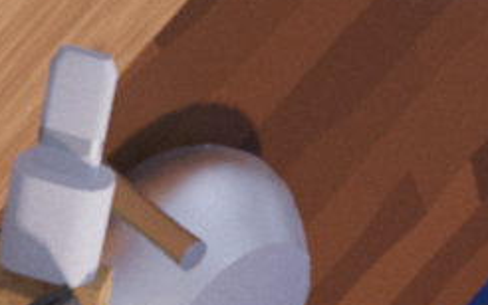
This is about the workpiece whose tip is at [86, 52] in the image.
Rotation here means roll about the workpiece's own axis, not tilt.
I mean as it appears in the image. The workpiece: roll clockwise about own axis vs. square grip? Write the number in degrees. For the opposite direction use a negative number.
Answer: 31
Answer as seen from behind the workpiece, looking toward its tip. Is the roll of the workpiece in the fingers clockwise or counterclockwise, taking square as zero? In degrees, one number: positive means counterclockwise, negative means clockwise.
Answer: 31
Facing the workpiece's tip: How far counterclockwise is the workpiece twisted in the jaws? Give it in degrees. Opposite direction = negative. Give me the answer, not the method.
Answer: -31
